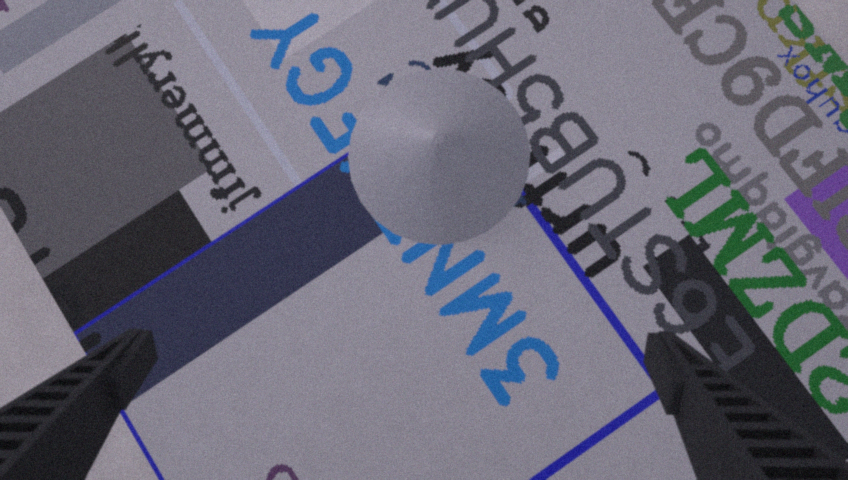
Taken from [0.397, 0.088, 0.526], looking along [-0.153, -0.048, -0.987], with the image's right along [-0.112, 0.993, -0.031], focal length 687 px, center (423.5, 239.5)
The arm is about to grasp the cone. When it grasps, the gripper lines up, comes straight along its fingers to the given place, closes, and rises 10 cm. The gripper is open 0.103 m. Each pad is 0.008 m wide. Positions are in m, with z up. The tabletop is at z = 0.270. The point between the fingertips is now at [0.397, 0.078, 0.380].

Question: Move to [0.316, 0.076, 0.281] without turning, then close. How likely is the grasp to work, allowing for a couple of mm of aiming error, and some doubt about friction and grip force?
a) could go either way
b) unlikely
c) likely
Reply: b

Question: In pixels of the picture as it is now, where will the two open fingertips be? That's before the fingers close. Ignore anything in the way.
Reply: [298, 126] and [574, 125]

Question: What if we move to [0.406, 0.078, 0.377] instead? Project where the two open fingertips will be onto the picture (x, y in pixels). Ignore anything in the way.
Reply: [156, 386] and [636, 390]
